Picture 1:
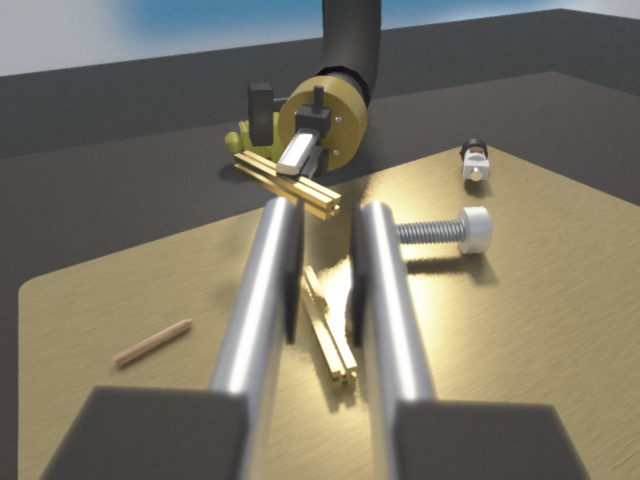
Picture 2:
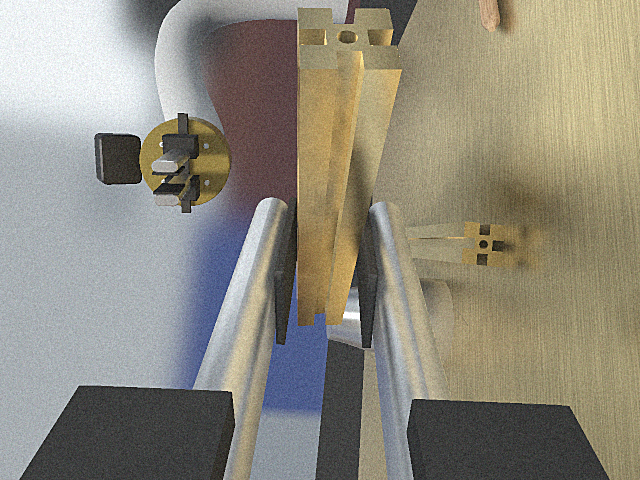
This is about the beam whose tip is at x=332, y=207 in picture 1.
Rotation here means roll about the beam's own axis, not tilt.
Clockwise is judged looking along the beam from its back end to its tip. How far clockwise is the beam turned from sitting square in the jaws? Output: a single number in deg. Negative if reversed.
-5.1
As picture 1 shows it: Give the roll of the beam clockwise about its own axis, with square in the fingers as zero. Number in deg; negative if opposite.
+5.1
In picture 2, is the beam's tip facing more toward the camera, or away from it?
away
